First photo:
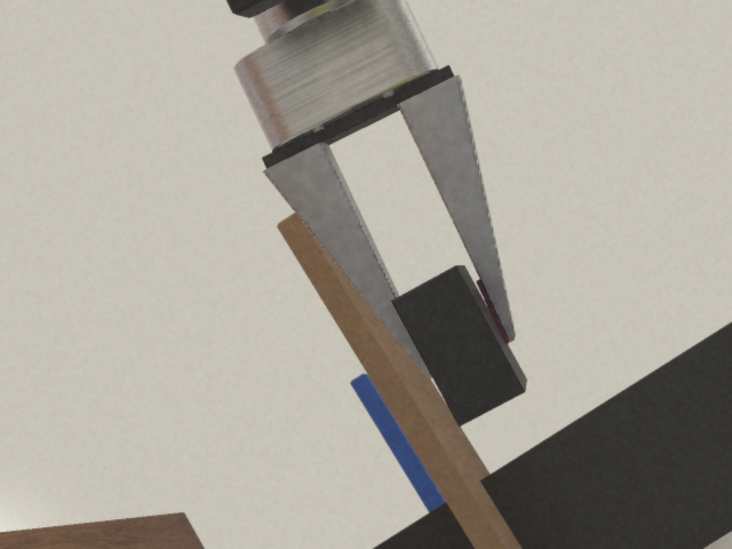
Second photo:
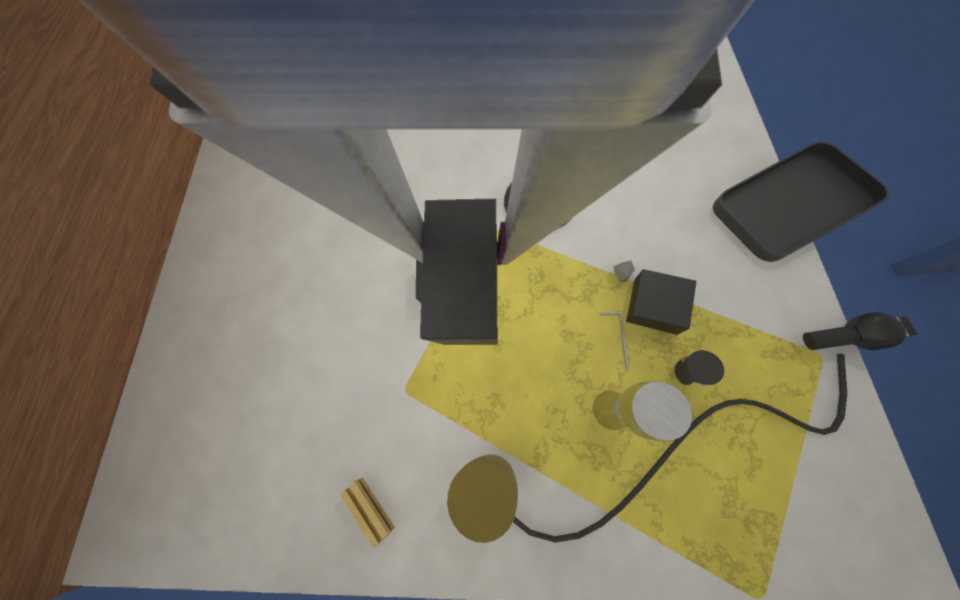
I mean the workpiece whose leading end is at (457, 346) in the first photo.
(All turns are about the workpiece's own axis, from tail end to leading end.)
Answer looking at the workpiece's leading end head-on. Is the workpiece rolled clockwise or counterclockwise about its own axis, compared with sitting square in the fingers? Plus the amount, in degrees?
3° counterclockwise
